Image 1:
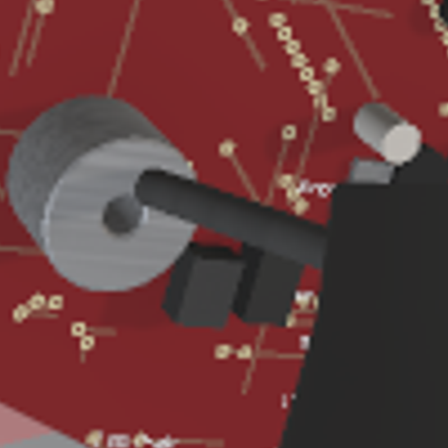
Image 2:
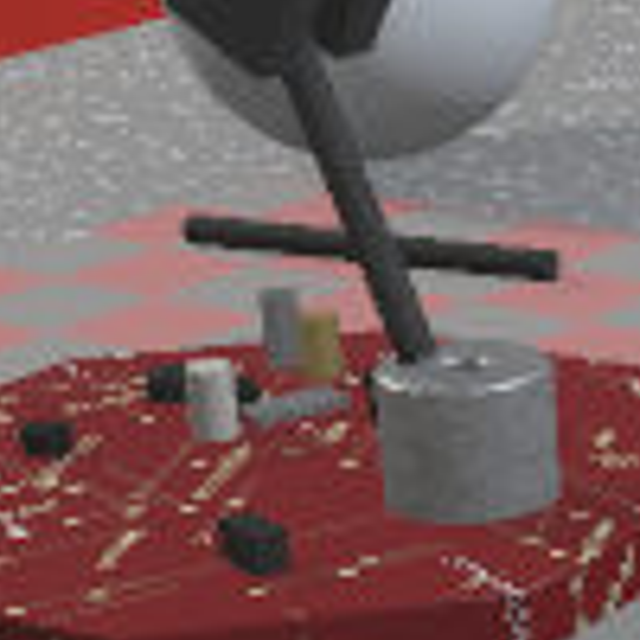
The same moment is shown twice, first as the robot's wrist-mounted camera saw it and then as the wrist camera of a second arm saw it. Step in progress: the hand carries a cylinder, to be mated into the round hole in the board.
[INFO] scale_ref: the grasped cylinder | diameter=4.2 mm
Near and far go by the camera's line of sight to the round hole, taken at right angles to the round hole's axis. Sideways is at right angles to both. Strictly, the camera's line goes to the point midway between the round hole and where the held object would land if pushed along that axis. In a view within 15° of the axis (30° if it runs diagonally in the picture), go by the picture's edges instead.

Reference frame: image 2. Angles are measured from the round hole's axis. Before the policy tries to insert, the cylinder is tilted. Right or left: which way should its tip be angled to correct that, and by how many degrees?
Left, 17.5 degrees
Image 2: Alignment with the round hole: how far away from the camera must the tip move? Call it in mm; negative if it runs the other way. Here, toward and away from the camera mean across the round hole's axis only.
0.8
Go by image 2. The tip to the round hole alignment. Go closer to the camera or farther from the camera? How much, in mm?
Farther, 0.8 mm
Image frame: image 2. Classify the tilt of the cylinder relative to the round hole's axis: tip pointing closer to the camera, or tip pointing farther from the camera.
Closer
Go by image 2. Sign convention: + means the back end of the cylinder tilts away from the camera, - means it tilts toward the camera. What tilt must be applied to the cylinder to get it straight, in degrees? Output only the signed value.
-11.0
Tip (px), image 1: [150, 186]
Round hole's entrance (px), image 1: [124, 216]
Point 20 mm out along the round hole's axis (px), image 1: [194, 298]
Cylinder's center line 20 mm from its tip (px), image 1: [282, 233]
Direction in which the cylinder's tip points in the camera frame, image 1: [-0.75, -0.11, 0.65]
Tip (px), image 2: [419, 359]
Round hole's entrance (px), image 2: [462, 363]
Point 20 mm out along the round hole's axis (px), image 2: [447, 162]
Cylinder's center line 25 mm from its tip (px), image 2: [320, 115]
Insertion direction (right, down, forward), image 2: [0.02, 0.92, 0.39]
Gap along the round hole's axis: 0.9 mm
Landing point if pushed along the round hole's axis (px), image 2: [420, 368]
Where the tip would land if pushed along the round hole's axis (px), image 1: [147, 183]
